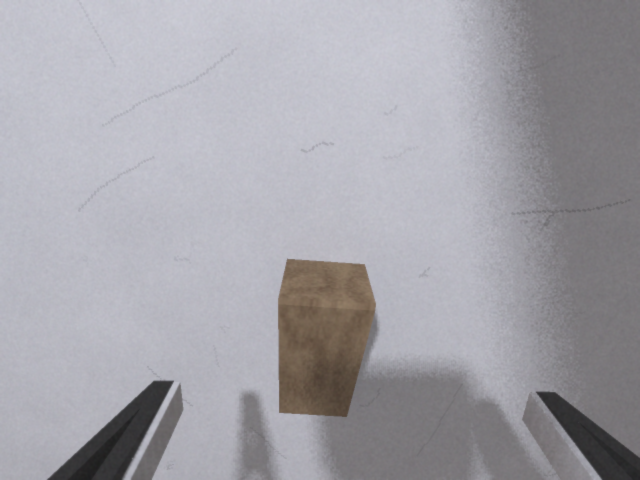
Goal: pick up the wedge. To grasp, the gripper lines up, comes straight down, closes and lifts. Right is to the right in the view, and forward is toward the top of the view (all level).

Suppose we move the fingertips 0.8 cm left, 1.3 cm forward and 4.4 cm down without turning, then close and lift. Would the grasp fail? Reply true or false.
false

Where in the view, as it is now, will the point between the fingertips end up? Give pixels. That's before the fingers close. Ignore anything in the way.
(319, 269)

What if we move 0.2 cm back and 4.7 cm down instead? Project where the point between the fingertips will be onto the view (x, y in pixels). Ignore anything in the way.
(344, 305)

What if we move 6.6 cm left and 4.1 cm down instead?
(146, 307)
